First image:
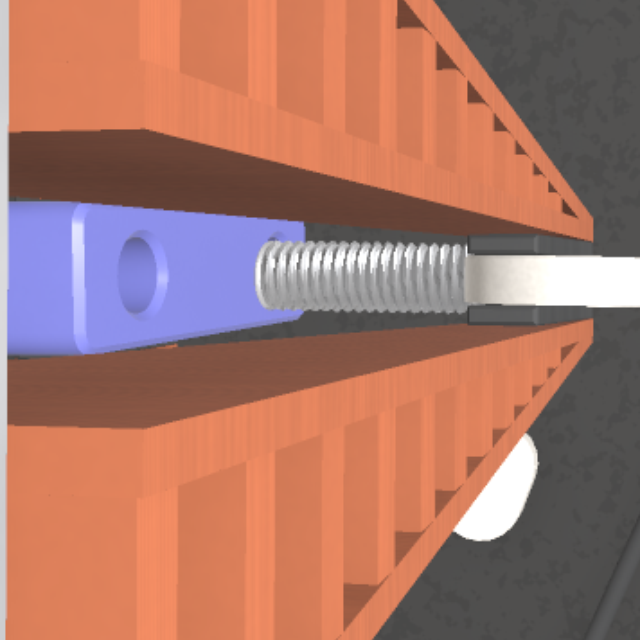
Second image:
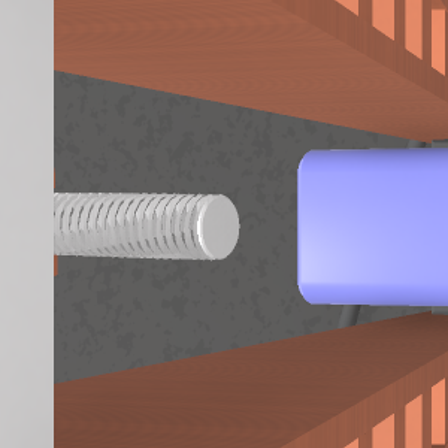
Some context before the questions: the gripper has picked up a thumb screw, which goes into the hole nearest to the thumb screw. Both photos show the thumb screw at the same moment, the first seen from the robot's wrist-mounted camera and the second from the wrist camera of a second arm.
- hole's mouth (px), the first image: [143, 275]
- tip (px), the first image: [268, 275]
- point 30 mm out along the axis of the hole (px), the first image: [346, 275]
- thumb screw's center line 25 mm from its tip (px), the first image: [443, 278]
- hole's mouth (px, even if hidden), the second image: [346, 227]
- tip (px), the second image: [221, 227]
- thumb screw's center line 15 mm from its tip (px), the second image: [135, 225]
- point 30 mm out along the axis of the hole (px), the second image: [164, 227]
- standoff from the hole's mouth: 19.3 mm
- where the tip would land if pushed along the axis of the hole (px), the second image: [341, 227]
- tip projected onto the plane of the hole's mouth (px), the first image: [137, 275]
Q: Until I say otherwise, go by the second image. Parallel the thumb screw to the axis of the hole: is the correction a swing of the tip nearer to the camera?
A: no
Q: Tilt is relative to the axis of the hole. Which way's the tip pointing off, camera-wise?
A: Toward the camera.
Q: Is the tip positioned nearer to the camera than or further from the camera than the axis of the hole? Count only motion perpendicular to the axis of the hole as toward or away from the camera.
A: nearer
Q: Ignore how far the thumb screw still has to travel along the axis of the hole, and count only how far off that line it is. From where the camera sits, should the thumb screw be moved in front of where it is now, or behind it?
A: behind
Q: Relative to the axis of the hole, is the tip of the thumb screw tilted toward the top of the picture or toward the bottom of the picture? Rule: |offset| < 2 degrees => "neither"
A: neither
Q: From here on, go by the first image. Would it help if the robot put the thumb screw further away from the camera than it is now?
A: Yes
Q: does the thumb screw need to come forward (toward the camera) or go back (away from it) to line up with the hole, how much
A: back, 1.6 mm
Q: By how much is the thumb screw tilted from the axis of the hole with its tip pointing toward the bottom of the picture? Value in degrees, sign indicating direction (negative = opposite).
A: -1
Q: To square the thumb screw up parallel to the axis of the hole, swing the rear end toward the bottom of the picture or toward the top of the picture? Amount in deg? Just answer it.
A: 1 degree up
